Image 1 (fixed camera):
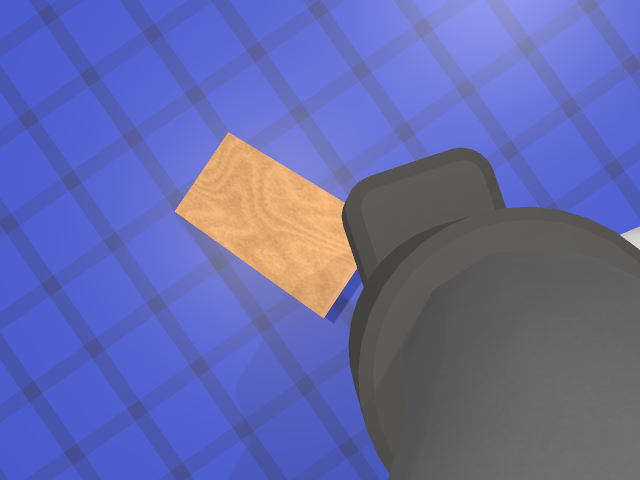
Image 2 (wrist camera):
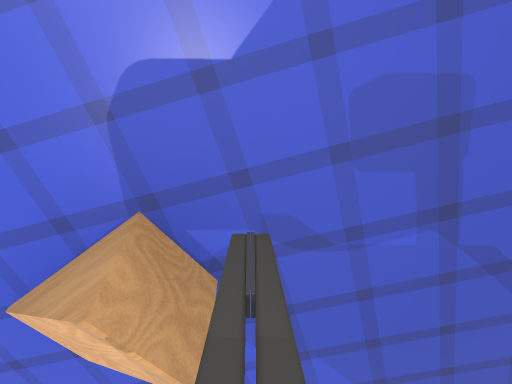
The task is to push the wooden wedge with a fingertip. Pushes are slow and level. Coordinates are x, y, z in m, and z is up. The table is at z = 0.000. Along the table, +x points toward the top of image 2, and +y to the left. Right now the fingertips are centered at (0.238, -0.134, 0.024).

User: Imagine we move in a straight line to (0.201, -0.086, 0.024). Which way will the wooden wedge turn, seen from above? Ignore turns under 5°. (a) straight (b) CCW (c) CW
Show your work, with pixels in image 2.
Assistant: The push goes from (250, 243) to (120, 322).
In image 2, it goes mostly left.
The center of mass is at (117, 313). Projected to the push's height, it's at (110, 328).
The push's line passes through the center of mass.
Pushing left, through the center of mass, slides it with almost no turn.
Answer: a

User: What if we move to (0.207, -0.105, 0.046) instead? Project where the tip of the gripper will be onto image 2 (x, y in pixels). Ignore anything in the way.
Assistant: (154, 368)

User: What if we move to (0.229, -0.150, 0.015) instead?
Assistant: (295, 245)
